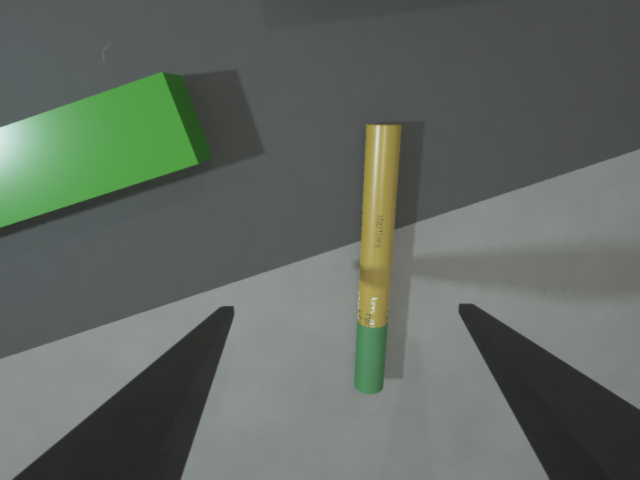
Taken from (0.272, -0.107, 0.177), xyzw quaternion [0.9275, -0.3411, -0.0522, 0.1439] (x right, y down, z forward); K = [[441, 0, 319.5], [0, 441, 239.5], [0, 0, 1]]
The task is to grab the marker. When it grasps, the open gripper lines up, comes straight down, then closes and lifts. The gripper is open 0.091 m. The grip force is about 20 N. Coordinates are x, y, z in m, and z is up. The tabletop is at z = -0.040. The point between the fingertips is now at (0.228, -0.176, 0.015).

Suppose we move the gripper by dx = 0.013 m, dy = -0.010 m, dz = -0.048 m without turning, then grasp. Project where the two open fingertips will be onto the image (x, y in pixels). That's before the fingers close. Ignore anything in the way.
(282, 266) and (462, 264)

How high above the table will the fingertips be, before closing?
0.007 m

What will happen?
It's held firmly, and lifts cleanly.
